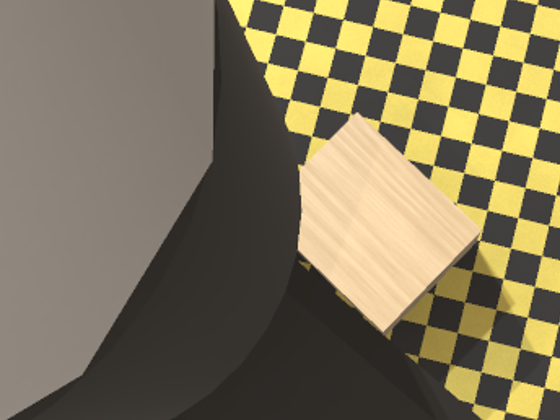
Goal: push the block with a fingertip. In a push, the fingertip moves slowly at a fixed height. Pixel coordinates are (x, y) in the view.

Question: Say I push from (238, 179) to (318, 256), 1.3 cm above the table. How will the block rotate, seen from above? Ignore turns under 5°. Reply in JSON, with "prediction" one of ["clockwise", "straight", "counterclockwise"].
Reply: {"prediction": "counterclockwise"}
